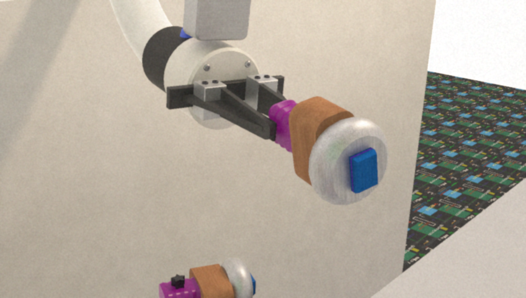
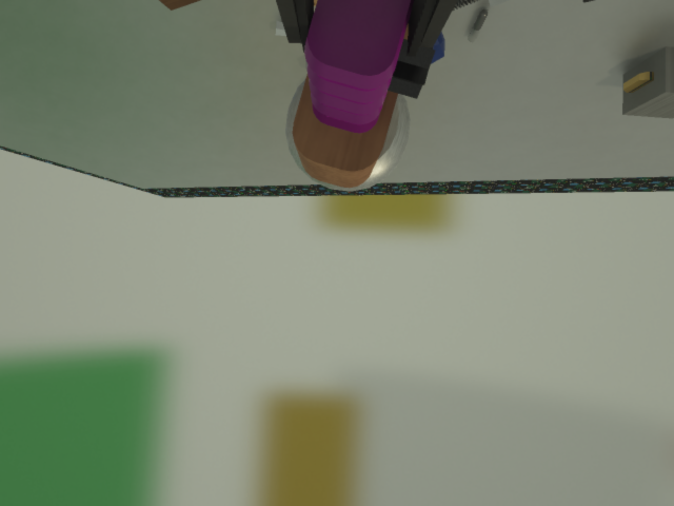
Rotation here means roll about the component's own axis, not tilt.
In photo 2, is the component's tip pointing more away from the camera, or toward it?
away

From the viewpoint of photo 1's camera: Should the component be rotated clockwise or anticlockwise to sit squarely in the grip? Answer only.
clockwise

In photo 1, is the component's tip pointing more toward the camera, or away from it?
toward

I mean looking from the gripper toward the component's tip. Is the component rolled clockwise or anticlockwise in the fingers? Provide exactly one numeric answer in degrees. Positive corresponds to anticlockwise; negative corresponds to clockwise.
-14
